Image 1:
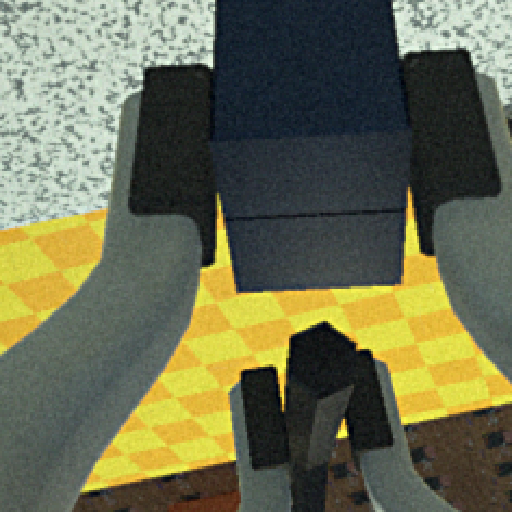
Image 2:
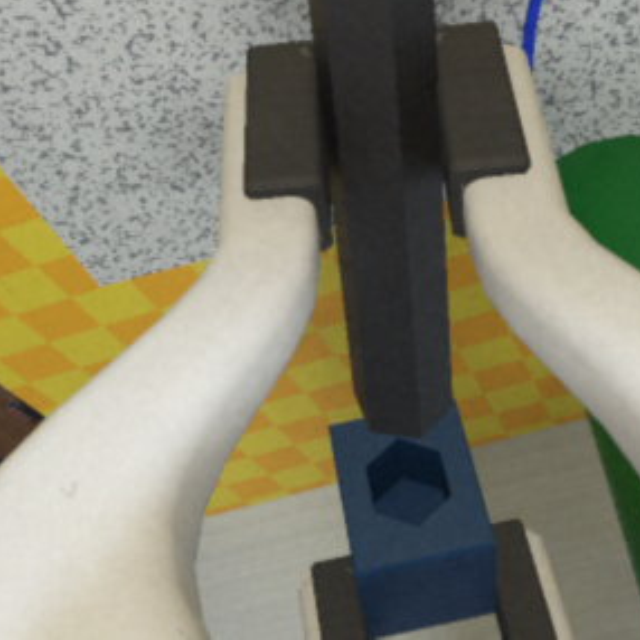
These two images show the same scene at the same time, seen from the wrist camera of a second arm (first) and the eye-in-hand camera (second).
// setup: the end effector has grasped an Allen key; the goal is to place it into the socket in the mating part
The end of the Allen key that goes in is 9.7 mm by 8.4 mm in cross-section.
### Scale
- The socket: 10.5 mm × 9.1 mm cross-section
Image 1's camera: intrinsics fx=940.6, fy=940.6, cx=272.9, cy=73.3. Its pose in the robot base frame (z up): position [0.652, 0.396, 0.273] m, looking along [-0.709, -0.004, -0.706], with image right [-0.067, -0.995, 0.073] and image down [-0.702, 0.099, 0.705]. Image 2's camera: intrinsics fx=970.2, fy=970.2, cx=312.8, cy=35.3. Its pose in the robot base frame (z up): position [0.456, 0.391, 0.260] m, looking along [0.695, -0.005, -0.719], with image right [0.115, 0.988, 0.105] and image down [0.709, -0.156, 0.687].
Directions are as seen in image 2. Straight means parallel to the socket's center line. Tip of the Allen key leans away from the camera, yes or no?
No
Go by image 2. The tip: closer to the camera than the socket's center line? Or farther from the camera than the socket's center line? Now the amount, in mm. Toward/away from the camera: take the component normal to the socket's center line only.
3 mm closer
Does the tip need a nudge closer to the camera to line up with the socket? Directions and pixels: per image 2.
No
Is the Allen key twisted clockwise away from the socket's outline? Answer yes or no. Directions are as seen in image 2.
No
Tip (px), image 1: (321, 358)
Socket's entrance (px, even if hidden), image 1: (314, 217)
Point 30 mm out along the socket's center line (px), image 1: (322, 354)
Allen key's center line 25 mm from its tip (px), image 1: (315, 398)
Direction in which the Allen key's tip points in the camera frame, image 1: [-0.01, -0.49, -0.87]
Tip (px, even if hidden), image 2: (403, 403)
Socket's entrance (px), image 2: (407, 481)
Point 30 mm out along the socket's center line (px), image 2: (391, 351)
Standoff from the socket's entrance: 25 mm
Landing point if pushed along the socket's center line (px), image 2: (415, 506)
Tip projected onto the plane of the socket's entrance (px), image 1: (314, 241)
